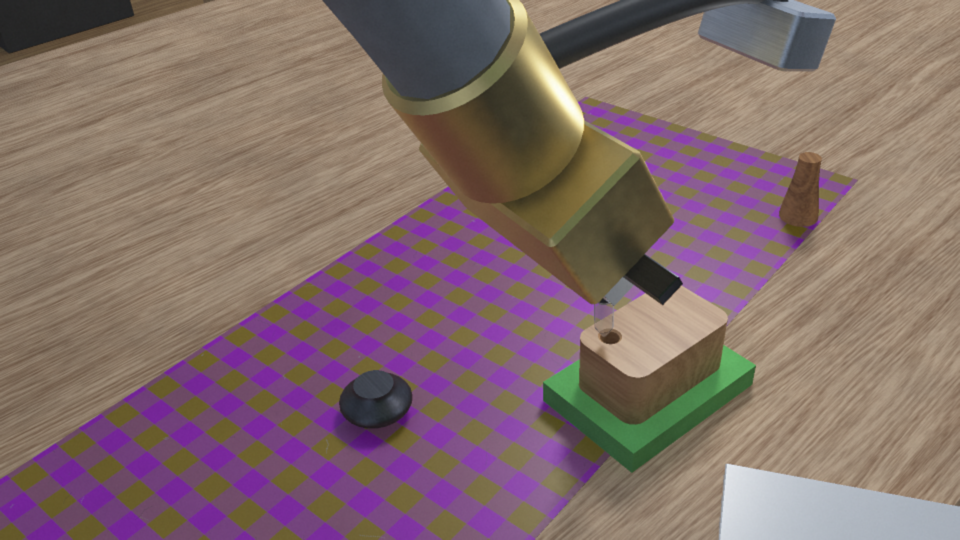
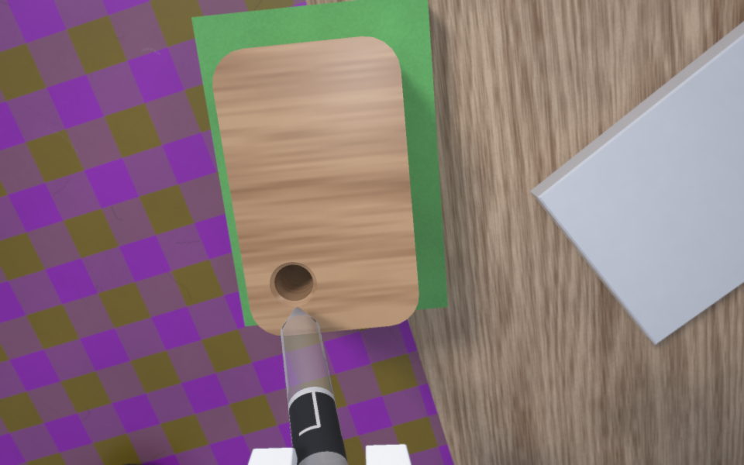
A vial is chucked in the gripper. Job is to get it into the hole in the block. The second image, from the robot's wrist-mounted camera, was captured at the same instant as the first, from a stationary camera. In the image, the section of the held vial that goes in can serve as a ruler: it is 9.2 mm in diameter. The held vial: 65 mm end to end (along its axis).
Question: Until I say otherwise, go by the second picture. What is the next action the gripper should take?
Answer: Tilt the vial's back end 14 degrees to the left and 8 degrees toward the viewer, pivoting on its leading end. Move the vial 2.8 mm to the left and 4.6 mm toward the viewer. Then push it straight in.
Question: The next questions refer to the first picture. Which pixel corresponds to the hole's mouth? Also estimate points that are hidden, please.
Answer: (610, 336)
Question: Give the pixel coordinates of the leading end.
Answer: (603, 334)
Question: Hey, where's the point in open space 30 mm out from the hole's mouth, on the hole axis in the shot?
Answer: (612, 288)
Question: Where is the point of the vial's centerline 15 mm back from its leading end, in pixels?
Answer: (603, 317)
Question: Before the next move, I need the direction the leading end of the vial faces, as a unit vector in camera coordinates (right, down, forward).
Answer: [0.11, 0.60, 0.79]
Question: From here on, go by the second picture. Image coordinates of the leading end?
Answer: (297, 311)
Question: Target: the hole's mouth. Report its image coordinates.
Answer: (293, 284)
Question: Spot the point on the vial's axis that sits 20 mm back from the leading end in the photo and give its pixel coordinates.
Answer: (305, 364)
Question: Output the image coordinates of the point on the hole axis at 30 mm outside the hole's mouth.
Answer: (276, 338)
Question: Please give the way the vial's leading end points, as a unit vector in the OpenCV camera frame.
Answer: [-0.20, -0.46, 0.86]
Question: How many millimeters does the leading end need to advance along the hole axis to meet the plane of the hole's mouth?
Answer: 4.6 mm
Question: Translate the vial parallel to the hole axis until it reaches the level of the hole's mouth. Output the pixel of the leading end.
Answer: (299, 303)
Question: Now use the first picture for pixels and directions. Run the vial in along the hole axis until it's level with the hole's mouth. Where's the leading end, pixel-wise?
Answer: (603, 341)
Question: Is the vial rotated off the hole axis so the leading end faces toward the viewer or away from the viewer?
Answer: Away
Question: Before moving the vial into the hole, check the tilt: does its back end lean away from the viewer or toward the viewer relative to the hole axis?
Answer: Toward
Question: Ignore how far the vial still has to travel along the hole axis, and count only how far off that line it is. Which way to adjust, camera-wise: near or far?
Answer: Far.
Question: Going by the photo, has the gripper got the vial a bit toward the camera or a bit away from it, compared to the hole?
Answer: A bit toward the camera, 4.5 mm.
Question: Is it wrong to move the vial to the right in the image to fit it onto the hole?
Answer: No
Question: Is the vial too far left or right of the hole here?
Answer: left
